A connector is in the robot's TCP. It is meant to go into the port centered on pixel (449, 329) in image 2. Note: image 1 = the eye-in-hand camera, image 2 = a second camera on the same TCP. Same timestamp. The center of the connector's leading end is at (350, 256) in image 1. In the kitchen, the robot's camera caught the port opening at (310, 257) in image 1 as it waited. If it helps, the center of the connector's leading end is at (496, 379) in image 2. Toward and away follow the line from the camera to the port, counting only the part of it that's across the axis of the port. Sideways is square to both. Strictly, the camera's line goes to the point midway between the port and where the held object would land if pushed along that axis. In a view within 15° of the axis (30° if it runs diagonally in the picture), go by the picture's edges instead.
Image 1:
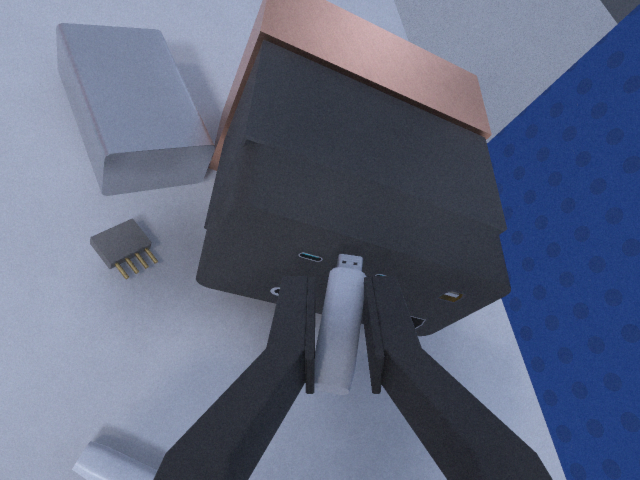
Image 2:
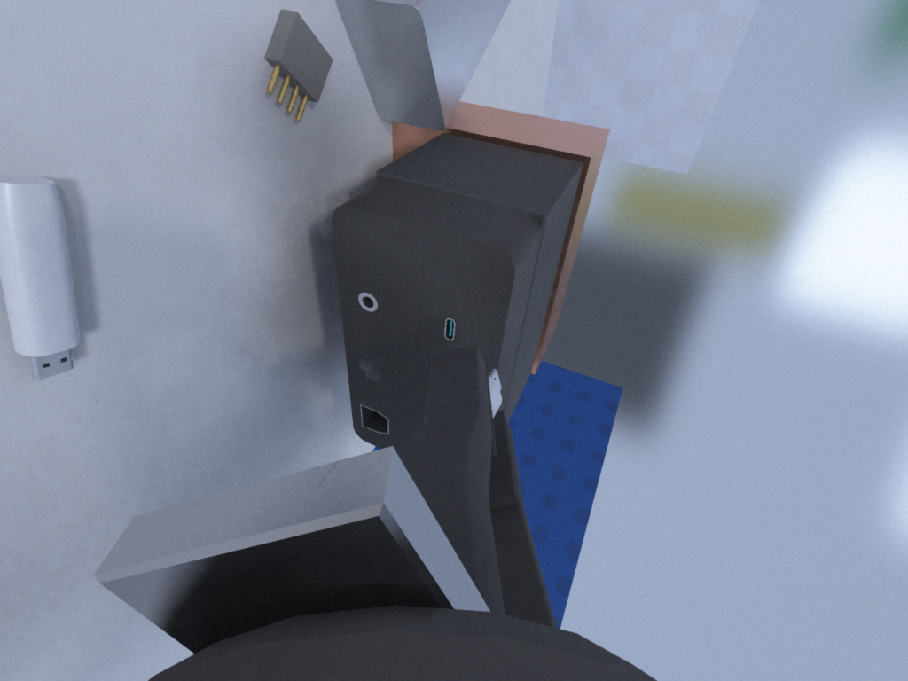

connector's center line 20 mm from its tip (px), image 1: (342, 310)
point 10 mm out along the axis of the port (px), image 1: (309, 280)
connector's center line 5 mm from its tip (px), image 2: (490, 387)
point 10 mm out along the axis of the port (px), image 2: (437, 346)
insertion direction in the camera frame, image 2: [0.40, -0.57, 0.72]
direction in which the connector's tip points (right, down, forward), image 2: [0.40, -0.45, 0.80]
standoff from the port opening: 0.95 cm
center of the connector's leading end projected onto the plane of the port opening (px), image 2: (505, 361)
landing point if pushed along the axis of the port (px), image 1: (350, 233)
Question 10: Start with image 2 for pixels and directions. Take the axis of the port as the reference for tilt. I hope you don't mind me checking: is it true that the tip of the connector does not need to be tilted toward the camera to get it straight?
No
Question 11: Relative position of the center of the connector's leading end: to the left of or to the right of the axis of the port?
right
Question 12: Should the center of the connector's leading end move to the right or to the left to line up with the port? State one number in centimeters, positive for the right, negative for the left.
-2.18
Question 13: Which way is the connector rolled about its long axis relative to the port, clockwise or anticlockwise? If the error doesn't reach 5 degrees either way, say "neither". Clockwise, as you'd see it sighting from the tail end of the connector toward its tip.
anticlockwise
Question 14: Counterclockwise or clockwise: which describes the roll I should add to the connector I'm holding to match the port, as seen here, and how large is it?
Clockwise, 25°.
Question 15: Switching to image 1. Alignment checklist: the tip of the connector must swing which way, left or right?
left
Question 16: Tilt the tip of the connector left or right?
Left
